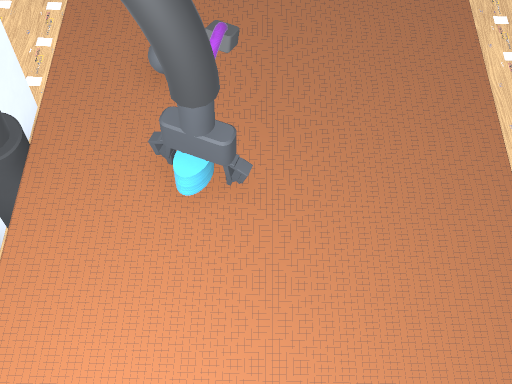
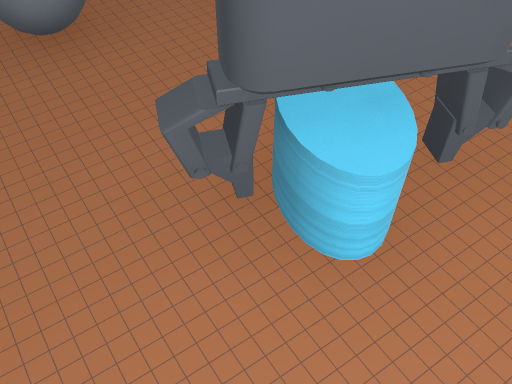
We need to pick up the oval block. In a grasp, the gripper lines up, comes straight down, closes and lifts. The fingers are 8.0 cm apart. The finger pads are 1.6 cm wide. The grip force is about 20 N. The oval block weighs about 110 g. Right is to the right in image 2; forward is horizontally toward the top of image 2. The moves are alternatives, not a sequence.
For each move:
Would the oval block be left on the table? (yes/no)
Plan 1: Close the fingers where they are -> no
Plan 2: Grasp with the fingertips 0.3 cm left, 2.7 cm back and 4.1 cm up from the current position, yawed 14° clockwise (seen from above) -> yes
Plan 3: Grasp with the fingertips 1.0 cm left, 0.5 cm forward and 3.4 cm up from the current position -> no
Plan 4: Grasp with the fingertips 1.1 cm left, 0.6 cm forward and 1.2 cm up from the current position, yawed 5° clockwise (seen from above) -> no
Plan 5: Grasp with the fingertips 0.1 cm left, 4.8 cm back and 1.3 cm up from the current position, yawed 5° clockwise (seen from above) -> yes
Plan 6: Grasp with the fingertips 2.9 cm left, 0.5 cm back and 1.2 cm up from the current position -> yes
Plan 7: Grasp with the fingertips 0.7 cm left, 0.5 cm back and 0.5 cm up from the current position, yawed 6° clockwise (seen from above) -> no
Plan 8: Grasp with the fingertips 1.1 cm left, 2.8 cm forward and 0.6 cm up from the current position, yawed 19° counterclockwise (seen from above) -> yes
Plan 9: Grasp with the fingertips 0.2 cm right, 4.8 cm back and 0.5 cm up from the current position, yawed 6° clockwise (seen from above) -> yes
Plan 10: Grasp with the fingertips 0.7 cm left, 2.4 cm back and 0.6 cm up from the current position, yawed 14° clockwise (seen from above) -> no
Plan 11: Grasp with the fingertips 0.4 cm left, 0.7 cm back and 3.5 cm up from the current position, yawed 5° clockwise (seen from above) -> no
